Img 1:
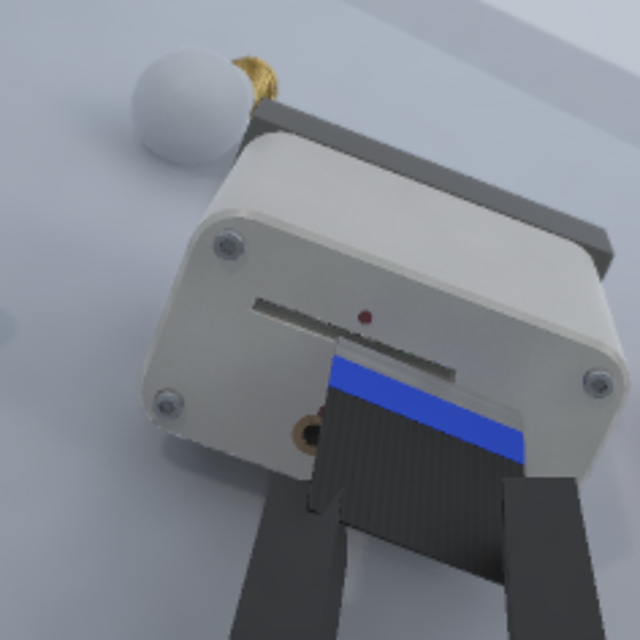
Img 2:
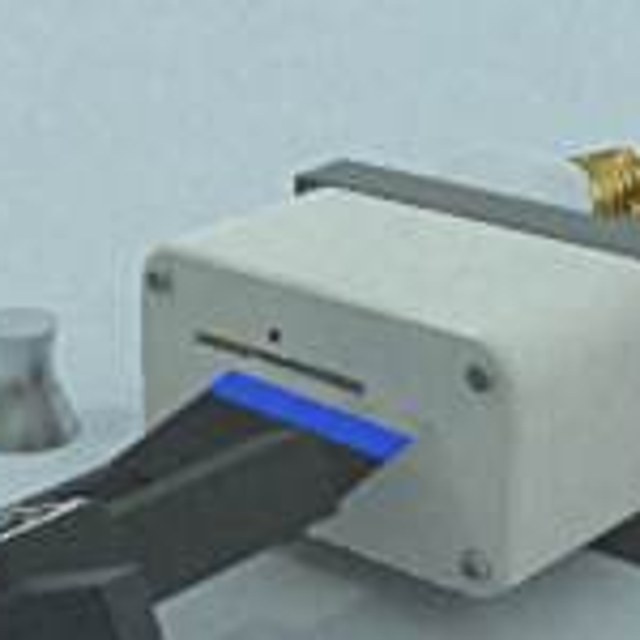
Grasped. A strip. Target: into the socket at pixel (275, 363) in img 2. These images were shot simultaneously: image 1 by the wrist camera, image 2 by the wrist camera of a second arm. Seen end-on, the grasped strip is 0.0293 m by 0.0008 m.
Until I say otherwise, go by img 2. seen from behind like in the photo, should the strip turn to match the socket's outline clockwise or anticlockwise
anticlockwise

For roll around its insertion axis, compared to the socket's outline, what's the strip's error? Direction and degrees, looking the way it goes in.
Clockwise 5°

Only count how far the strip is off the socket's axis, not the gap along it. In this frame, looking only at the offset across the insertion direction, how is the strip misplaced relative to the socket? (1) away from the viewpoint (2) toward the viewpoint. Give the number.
2

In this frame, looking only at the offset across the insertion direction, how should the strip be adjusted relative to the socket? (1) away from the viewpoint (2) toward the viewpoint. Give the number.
1

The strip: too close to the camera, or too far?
Too close

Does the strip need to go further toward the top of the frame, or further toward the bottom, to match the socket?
Further toward the top

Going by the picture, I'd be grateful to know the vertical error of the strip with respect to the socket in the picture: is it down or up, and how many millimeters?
Down, 7 mm

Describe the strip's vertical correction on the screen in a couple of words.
Move it up

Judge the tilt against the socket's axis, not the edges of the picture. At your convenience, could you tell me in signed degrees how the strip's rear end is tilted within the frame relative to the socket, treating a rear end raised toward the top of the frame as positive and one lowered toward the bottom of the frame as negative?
-11°

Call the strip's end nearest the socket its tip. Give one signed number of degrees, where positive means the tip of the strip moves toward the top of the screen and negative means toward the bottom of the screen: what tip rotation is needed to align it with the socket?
-11

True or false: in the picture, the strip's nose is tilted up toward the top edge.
True

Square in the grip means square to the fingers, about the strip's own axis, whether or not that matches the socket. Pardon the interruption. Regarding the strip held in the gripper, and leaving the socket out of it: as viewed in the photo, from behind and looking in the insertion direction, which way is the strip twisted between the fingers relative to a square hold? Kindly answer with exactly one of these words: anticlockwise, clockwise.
clockwise

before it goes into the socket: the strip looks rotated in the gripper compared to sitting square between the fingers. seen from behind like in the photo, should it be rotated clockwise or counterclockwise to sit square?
counterclockwise
